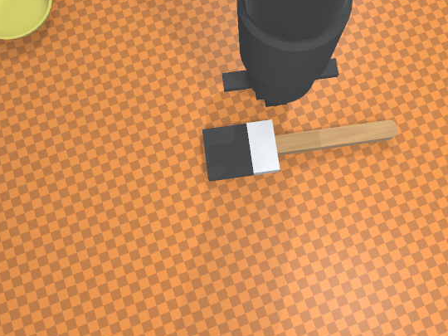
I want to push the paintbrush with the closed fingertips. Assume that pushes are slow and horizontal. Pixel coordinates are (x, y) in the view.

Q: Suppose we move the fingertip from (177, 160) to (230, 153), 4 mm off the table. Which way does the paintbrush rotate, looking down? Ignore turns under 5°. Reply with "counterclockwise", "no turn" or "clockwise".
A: no turn
